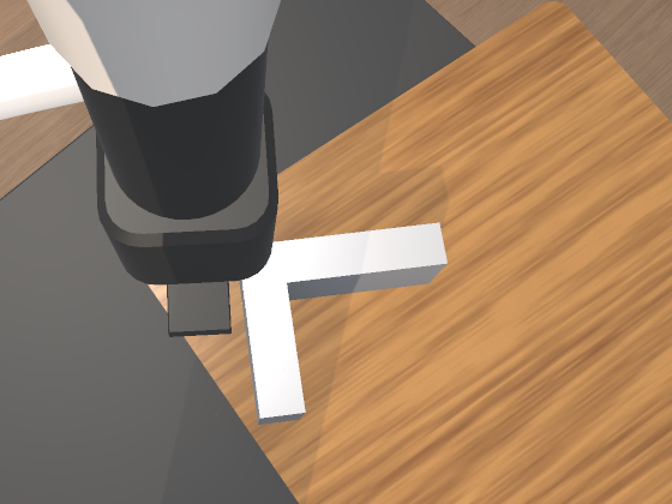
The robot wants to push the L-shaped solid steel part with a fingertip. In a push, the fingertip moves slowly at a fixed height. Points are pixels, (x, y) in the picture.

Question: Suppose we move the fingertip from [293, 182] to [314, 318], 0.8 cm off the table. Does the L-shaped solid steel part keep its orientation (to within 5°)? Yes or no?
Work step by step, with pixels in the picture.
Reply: In the picture, it goes mostly down.
The center of mass is at [312, 300]. Projected to the push's height, it's at [310, 304].
The push's line passes through the center of mass.
Pushing down, through the center of mass, slides it with almost no turn.
Answer: Yes
